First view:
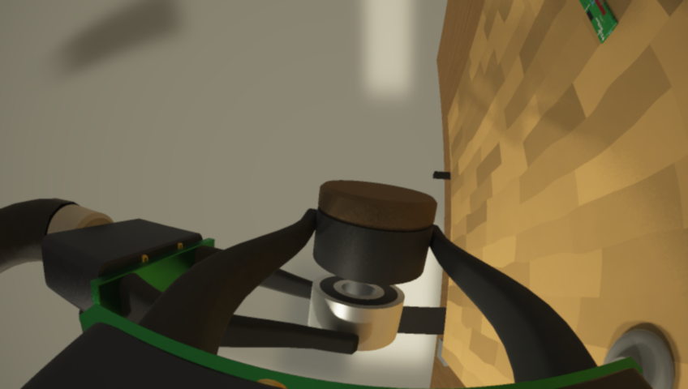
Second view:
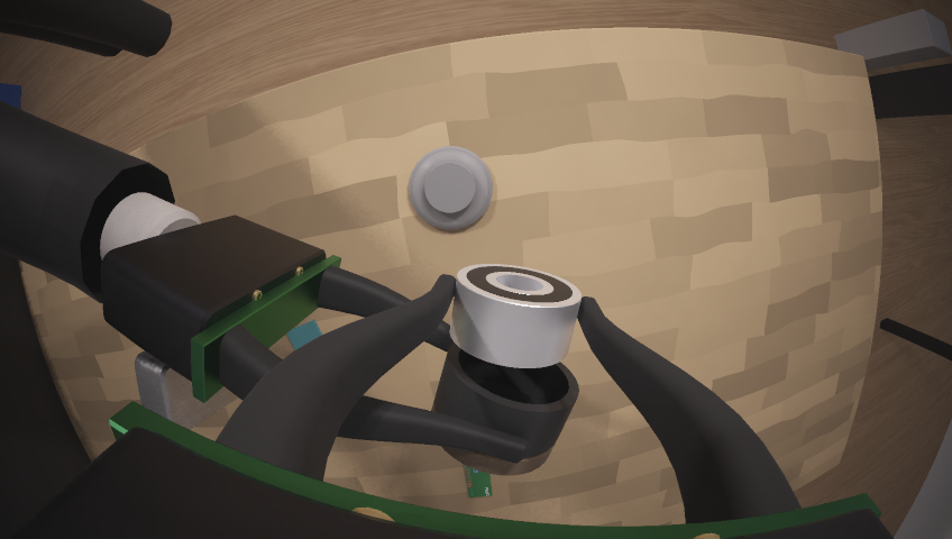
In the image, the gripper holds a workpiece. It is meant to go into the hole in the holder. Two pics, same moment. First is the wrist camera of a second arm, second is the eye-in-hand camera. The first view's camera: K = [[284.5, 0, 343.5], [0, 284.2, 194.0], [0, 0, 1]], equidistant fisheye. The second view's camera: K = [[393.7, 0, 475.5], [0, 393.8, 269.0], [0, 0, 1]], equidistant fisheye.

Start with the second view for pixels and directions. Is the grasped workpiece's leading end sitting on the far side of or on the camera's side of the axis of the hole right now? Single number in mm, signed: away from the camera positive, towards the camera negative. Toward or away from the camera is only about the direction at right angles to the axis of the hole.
-3.6

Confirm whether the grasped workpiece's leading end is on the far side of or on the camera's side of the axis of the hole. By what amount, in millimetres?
3.6 mm to the camera's side

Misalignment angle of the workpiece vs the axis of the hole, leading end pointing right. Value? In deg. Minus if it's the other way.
7

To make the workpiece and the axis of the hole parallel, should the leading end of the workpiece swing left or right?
left
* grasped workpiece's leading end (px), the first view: (359, 288)
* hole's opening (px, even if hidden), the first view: (368, 258)
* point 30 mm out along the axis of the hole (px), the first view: (359, 310)
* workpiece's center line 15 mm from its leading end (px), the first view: (354, 316)
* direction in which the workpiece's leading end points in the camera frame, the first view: [0.14, -0.99, -0.04]
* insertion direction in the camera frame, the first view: [0.12, -0.98, -0.17]
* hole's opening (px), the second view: (514, 368)
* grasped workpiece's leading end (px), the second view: (509, 337)
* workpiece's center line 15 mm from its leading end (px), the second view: (516, 299)
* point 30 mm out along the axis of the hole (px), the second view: (539, 299)
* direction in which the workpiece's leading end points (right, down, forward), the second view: [-0.14, 0.95, 0.28]
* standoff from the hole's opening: 13.7 mm
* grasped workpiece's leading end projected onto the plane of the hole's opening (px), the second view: (499, 368)
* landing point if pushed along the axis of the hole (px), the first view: (363, 263)
